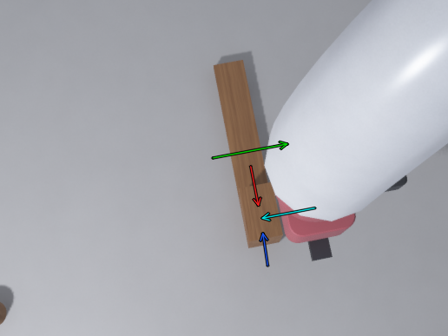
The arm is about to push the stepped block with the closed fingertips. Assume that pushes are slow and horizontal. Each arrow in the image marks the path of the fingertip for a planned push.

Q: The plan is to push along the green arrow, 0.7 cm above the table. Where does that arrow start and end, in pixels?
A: From (212, 158) to (287, 144)

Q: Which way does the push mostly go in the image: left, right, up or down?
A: right

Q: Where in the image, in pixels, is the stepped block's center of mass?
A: (253, 185)

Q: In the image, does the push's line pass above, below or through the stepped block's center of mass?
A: Above it

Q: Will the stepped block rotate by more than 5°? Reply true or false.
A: true
